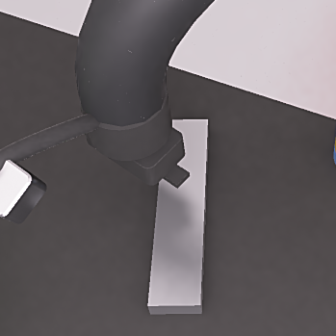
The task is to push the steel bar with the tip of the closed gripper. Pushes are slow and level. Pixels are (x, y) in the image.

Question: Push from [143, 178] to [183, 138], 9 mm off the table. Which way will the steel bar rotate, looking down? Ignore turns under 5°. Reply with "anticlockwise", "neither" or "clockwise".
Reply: clockwise
